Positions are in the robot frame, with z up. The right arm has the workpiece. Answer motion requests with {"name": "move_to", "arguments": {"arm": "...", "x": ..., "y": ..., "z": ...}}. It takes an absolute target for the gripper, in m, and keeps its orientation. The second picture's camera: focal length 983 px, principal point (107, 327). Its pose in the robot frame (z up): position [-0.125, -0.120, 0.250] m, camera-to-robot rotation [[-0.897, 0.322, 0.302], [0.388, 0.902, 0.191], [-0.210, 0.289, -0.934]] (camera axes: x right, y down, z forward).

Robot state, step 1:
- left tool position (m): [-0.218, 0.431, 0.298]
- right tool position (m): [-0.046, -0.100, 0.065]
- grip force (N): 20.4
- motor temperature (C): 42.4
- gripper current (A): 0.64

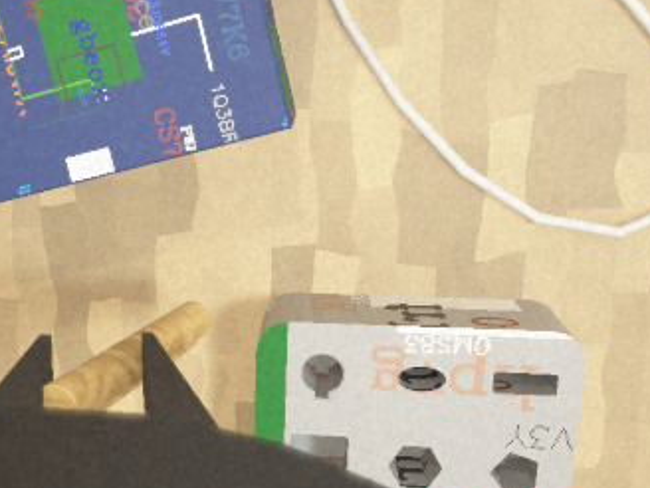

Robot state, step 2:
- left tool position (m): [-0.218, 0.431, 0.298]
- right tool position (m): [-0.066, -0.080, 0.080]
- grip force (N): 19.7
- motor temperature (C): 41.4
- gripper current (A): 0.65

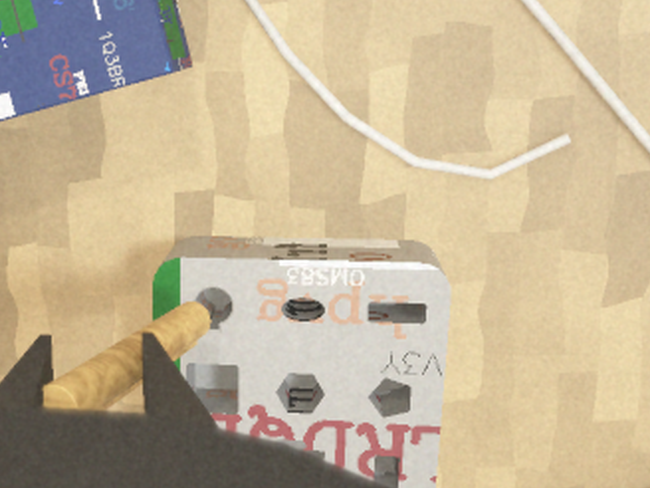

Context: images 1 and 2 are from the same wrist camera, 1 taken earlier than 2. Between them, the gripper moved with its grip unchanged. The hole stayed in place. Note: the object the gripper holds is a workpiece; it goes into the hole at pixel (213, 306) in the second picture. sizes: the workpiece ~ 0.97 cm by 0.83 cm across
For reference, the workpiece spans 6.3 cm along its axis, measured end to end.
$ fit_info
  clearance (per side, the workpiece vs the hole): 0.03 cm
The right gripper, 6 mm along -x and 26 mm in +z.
{"name": "move_to", "arguments": {"arm": "right", "x": -0.072, "y": -0.080, "z": 0.106}}

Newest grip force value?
19.7 N

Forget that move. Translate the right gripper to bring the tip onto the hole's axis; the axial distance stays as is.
{"name": "move_to", "arguments": {"arm": "right", "x": -0.067, "y": -0.077, "z": 0.080}}
